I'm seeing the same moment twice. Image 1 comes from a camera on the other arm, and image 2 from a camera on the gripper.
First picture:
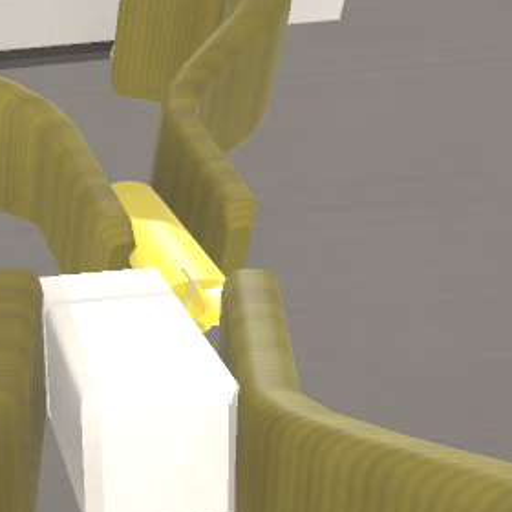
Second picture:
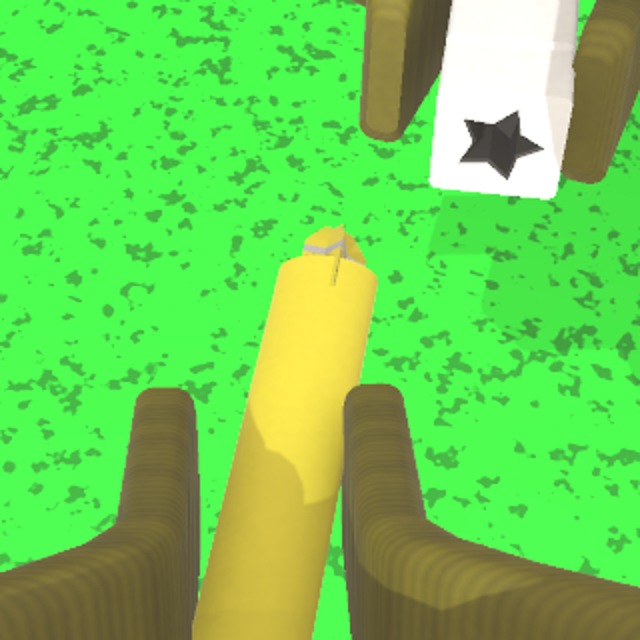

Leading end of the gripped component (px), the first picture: [210, 318]
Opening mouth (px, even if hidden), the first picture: [98, 330]
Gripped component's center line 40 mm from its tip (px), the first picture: [125, 200]
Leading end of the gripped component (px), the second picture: [337, 234]
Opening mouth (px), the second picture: [498, 144]
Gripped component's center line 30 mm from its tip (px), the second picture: [268, 557]
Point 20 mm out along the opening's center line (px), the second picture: [477, 333]
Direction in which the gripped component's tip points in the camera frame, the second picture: [0.17, -0.79, 0.59]
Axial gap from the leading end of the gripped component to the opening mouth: 8.4 mm
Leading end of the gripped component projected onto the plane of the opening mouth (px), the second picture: [352, 162]
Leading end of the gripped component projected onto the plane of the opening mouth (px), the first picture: [236, 354]
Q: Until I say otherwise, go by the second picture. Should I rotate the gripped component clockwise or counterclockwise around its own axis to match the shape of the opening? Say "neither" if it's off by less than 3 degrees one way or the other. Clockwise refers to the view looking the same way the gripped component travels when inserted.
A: neither
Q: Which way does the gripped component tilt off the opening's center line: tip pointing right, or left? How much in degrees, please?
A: 0 degrees
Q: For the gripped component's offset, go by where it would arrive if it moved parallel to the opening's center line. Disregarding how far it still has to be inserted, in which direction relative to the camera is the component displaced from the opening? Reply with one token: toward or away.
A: away
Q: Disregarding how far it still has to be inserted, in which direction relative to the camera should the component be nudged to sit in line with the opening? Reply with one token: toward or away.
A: toward
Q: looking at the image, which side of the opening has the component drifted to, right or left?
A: left
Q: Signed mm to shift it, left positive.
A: -10.9 mm
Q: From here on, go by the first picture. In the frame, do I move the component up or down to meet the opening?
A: up
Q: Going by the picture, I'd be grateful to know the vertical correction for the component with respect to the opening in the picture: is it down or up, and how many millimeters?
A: Up, 2.7 mm
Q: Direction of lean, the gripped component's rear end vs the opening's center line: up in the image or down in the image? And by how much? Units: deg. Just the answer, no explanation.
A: 0 degrees
